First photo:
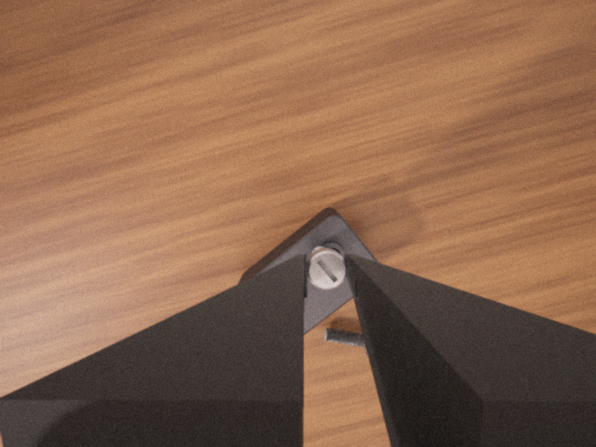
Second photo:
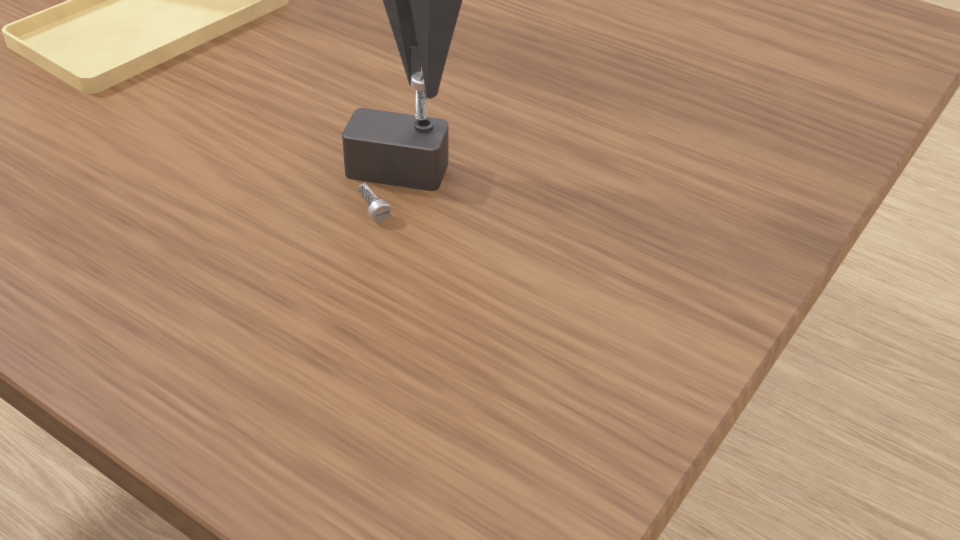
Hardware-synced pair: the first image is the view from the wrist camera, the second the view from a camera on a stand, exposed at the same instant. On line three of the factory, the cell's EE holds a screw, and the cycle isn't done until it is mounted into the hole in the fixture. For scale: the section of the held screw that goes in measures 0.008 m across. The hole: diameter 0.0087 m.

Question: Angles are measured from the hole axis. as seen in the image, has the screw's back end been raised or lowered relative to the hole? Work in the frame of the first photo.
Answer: it's been raised.
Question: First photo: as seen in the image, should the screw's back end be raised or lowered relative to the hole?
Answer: it should be lowered.
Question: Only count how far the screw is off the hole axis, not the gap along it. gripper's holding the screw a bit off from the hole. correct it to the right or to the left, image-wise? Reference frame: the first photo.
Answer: to the right
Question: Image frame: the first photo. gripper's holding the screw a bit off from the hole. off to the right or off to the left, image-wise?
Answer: to the left
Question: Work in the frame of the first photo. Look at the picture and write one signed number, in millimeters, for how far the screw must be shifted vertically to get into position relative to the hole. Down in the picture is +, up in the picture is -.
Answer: +1.4 mm
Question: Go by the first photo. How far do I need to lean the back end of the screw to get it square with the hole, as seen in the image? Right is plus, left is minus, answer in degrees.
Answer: -2°
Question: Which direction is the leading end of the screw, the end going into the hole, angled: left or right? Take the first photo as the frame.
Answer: left
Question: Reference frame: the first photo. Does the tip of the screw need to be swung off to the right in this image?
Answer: Yes.
